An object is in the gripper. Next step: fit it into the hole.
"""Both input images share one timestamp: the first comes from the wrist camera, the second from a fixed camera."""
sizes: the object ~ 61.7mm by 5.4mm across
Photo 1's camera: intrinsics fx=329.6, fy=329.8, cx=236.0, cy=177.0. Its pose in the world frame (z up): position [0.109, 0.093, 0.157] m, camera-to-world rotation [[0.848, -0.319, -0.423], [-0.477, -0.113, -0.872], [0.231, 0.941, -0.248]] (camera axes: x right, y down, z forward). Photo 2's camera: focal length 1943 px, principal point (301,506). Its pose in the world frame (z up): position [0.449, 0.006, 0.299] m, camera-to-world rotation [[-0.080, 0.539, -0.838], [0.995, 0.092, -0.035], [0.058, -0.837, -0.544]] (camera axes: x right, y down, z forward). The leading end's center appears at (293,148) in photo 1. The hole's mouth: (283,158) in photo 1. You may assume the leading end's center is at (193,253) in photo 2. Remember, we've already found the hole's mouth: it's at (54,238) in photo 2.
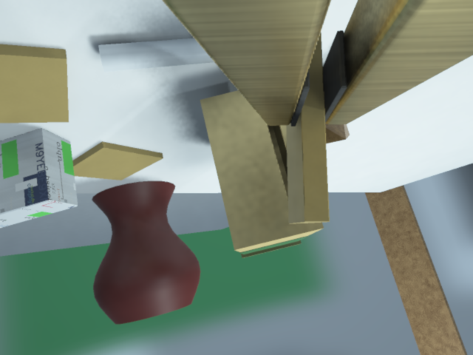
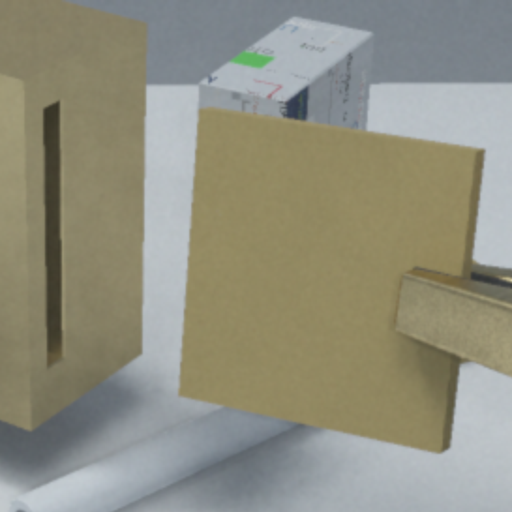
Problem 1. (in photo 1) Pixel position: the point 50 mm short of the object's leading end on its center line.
(306,104)
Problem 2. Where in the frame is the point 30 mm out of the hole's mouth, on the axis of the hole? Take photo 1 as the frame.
(288,138)
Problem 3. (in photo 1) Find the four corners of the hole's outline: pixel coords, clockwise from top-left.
(262,107), (273,104), (305,215), (293,217)
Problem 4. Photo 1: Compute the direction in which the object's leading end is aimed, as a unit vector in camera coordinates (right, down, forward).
[0.10, 0.14, 0.98]
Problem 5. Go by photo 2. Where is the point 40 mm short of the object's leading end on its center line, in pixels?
(364,286)
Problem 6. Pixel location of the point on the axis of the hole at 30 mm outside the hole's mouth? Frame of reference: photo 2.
(167,275)
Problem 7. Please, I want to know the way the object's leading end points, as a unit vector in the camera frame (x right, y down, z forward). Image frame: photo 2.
[-0.89, -0.22, 0.40]
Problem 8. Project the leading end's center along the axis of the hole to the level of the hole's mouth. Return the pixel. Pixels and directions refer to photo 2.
(54,210)
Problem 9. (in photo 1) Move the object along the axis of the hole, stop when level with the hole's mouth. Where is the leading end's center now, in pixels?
(286,171)
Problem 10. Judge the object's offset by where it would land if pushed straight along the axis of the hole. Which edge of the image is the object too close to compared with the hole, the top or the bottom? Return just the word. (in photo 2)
top
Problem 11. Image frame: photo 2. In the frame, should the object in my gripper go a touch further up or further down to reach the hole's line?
down
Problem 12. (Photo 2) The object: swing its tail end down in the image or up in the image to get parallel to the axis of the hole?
down
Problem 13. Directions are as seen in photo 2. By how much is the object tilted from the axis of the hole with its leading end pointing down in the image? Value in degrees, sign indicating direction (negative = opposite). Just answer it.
+6
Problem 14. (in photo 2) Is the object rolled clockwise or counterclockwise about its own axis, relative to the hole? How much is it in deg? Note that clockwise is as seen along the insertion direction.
clockwise, 14°
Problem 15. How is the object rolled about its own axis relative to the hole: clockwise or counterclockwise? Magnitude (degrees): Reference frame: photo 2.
clockwise, 14°
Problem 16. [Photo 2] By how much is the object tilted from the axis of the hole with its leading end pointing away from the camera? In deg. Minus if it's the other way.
0
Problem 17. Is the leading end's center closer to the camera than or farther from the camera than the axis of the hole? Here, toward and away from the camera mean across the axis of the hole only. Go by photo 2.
closer
